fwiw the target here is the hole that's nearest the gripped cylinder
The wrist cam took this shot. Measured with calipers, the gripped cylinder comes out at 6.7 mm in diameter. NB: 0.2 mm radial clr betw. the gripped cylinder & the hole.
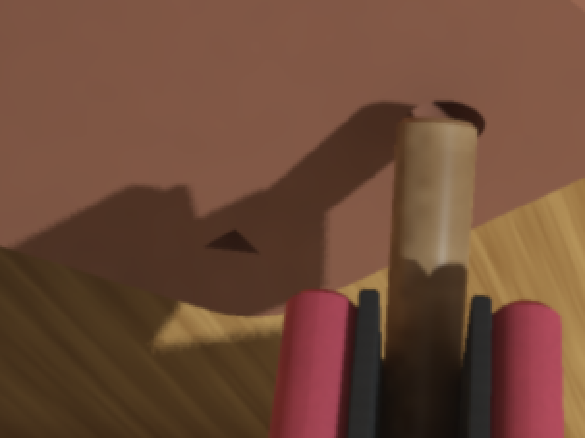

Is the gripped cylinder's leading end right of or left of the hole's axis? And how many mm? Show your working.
Tip at (437,121), hole at (444,125)
Gap along the axis ≈ 2.7 mm
Pushed straight in, it lands at (437,94)
Its miss has a component of 7.4 px left
Scale that way ≈ 11.62 px/mm
Offset = 7.4 / 11.62 = 0.6 mm
Answer: 0.6 mm left
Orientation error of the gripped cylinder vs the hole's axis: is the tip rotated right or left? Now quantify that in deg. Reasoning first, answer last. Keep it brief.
Tip at (437,121)
20 mm back along its center line: (423,360)
If it were straight, that would be at (439,346)
The difference has a component of 17.5 px left
At about 12.47 px/mm, that's 17.5 / 12.47 = 1.4 mm
Its rear end leans asin(1.4 / 20) = 4° that way, so its tip points right
Answer: 4° right
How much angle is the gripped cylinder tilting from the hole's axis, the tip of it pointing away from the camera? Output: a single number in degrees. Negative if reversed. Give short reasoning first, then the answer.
If it were straight, the gripped cylinder would be seen about 56° from end-on
It's seen about 83° from end-on
Its rear end leans 83 - 56 = 27° away from the camera, so its tip points toward the camera
Answer: -27
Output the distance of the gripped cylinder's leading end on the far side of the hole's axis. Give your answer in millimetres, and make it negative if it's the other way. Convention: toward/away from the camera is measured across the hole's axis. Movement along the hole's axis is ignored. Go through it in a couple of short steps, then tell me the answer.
Tip at (437,121), hole at (444,125)
Gap along the axis ≈ 2.7 mm
Pushed straight in, it lands at (437,94)
Its miss has a component of 30.5 px toward the camera
Scale that way ≈ 6.8 px/mm
Offset = 30.5 / 6.8 = 4.5 mm
Answer: -4.5
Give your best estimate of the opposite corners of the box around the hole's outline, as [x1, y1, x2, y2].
[404, 101, 484, 147]
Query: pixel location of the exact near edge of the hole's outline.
(444,101)
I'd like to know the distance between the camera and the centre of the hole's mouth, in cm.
8.7 cm
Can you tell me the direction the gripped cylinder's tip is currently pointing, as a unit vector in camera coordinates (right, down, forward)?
[0.07, -0.99, -0.10]
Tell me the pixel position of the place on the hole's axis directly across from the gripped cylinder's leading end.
(445,151)
